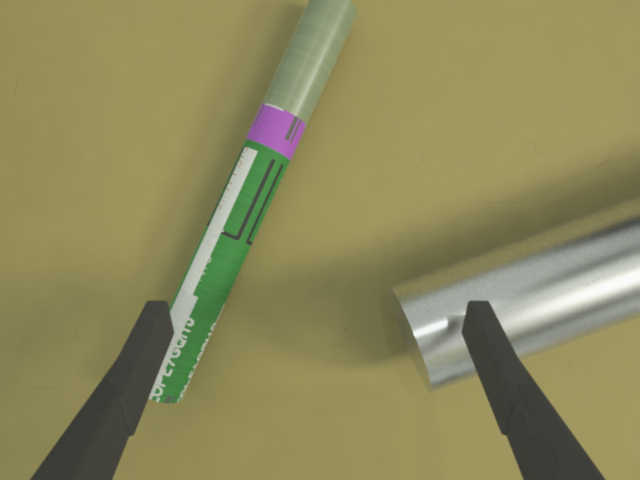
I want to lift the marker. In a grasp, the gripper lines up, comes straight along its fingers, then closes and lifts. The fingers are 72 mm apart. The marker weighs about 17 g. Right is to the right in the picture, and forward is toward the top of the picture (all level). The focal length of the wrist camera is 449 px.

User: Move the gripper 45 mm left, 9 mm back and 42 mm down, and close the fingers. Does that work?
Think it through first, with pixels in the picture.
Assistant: Open fingertips: [80, 319] and [291, 319]
Their height above the table: 4 mm
Way in: clear.
The fingers overlap it by 16 mm from their tips.
Width at the pads: 22 mm
Once gripped, the pads press on it head-on.
Weight: about 17 g
Center of mass: [246, 197]
The pads can hold that.
Answer: Yes
